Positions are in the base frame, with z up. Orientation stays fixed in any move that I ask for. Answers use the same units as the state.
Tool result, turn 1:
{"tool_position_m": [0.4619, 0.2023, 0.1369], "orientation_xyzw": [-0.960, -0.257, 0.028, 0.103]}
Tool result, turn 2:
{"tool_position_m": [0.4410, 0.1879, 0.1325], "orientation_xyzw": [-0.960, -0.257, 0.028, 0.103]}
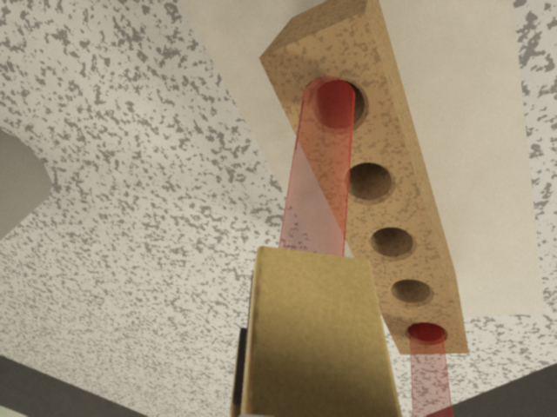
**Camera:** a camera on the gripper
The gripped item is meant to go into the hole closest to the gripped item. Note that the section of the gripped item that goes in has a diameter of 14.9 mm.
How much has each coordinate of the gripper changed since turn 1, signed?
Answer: [-0.0209, -0.0144, -0.0044]
